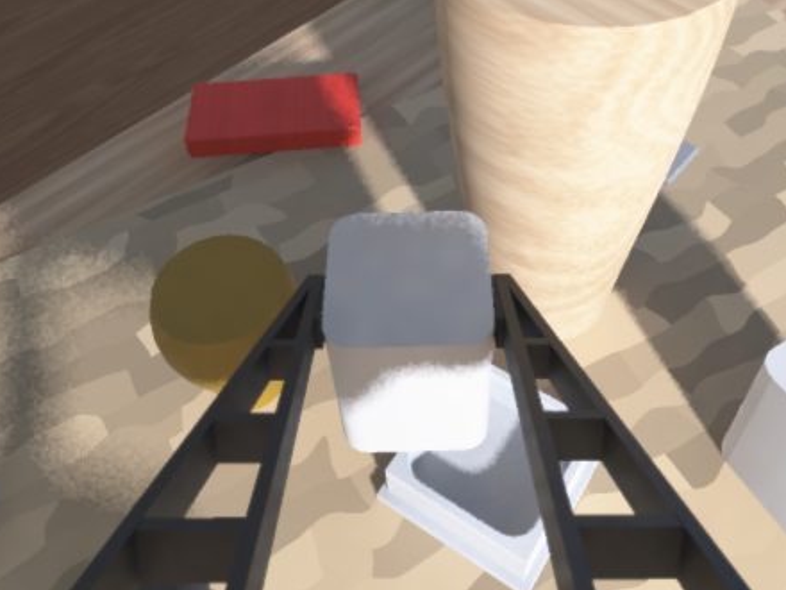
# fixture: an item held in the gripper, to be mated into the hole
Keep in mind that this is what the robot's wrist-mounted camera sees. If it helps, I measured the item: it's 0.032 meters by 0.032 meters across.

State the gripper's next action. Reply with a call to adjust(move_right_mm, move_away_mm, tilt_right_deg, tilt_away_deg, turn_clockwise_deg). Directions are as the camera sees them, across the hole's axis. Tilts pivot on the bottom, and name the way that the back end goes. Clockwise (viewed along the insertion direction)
adjust(18.8, -6.4, 0, 0, 34)

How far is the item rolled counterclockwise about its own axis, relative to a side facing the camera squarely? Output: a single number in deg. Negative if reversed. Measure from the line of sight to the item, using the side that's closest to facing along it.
-3
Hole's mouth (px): [495, 447]
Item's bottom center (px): [415, 384]
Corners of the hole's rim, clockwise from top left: [471, 363], [587, 427], [522, 545], [400, 467]
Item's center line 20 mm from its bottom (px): [412, 337]
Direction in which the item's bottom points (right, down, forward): [0.03, 0.69, 0.72]
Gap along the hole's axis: 18.0 mm
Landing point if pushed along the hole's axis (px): [417, 421]
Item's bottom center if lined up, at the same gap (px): [497, 411]
